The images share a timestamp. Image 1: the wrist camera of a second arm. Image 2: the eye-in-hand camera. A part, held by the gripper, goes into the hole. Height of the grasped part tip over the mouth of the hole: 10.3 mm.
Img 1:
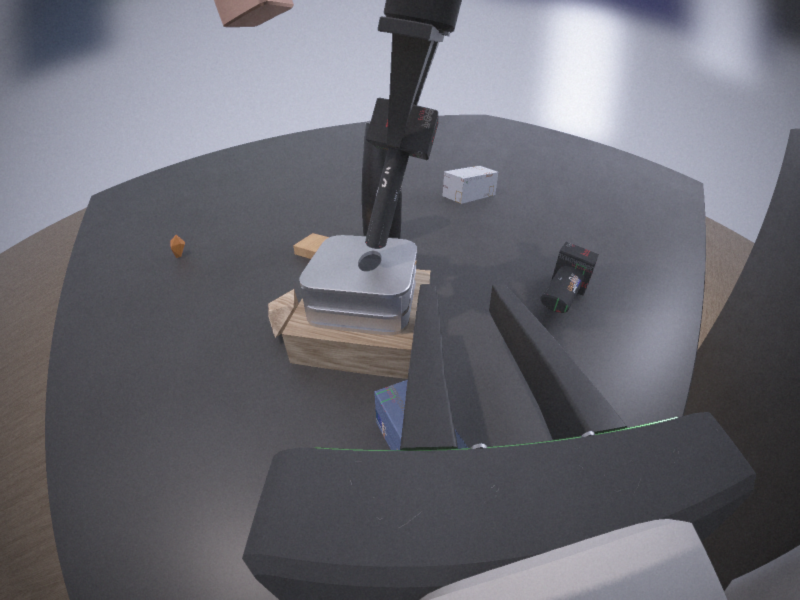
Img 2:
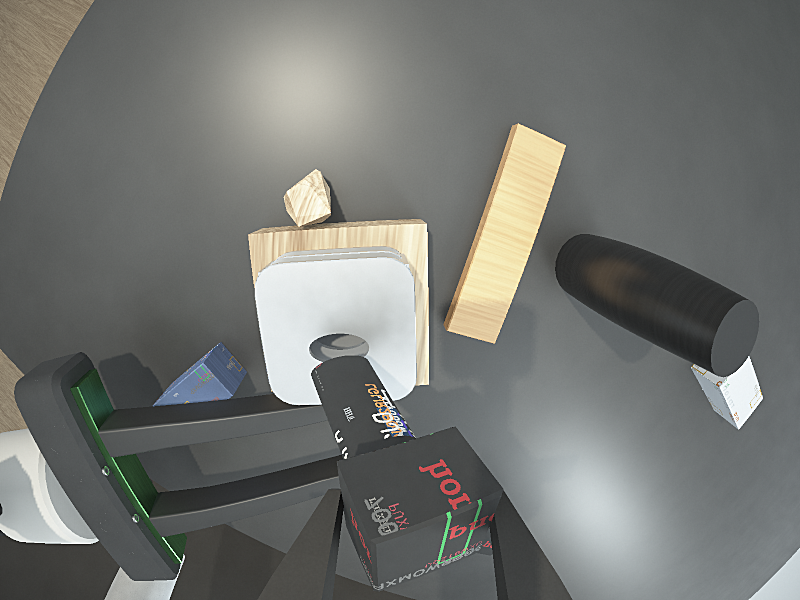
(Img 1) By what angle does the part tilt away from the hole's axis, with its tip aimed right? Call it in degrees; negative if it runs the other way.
-15

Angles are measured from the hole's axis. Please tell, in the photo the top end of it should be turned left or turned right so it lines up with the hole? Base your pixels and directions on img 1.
left

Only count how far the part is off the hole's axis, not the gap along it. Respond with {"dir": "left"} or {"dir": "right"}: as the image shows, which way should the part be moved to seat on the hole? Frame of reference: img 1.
{"dir": "left"}

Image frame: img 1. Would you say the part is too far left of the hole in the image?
No

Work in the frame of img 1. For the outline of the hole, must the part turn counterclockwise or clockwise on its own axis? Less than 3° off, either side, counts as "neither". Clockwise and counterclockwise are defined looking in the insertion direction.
neither

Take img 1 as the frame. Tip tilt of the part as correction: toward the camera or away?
As correction, the tip should be tilted 16° away from the camera.

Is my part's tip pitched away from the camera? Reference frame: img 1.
No.
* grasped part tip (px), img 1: [375, 245]
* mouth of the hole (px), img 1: [369, 260]
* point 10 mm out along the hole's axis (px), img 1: [369, 246]
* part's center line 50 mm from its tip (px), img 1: [396, 162]
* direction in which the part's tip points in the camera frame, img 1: [-0.25, 0.91, 0.32]
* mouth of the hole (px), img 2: [338, 349]
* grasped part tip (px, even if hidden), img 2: [339, 367]
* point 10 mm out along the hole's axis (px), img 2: [337, 359]
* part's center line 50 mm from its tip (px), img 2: [387, 461]
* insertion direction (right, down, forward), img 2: [-0.08, -0.28, 0.96]
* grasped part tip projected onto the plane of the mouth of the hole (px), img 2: [341, 356]
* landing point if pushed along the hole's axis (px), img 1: [375, 260]
